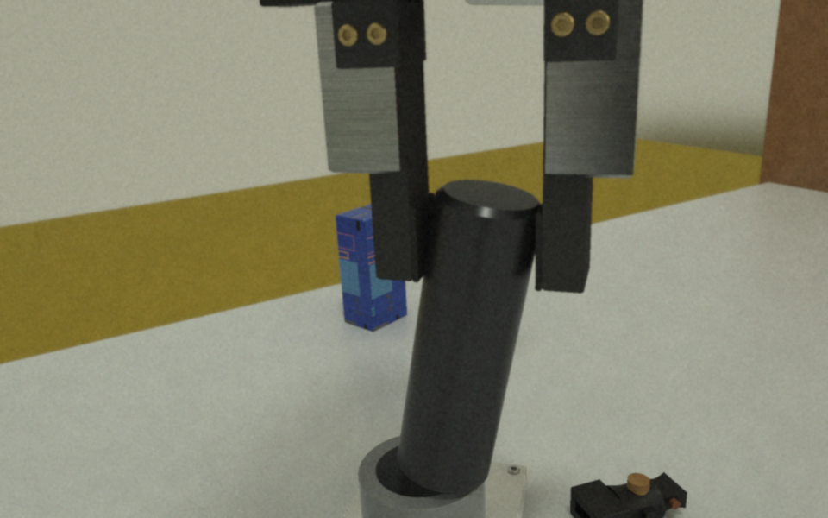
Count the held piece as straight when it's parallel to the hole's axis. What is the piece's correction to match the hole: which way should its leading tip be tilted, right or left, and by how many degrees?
Right, 10 degrees
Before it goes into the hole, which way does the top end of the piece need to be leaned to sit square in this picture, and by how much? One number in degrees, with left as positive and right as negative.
10°
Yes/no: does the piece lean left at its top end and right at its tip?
no
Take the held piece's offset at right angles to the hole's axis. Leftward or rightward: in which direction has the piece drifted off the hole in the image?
Rightward
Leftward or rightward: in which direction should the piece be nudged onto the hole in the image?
Leftward
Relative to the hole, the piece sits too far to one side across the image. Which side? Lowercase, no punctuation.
right
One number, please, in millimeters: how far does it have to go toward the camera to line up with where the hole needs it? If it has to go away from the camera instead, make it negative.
-3 mm
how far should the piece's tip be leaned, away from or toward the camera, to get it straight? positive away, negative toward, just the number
-4°
